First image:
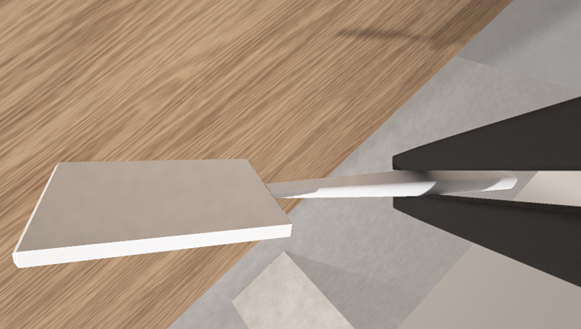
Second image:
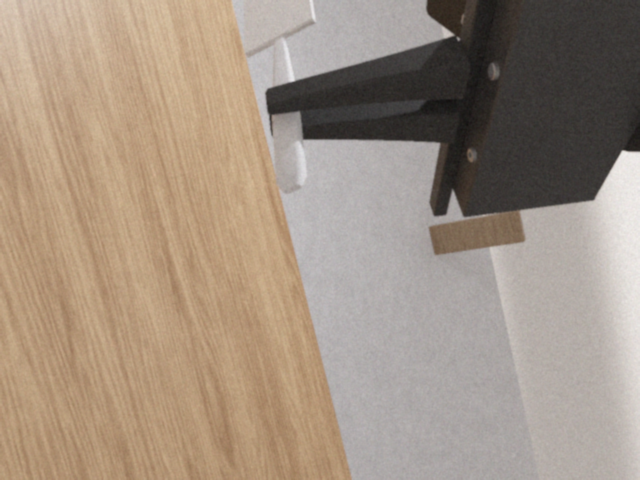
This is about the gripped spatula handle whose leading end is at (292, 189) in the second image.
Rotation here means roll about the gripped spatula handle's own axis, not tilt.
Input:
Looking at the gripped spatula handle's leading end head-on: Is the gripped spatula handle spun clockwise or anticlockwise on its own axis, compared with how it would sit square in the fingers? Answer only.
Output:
anticlockwise
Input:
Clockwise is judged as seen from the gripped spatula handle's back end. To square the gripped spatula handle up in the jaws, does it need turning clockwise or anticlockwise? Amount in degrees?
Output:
23.8° anticlockwise
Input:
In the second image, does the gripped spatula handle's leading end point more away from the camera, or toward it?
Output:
toward
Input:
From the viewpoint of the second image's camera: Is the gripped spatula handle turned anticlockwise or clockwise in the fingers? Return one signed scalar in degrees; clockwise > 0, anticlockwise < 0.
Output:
-23.8
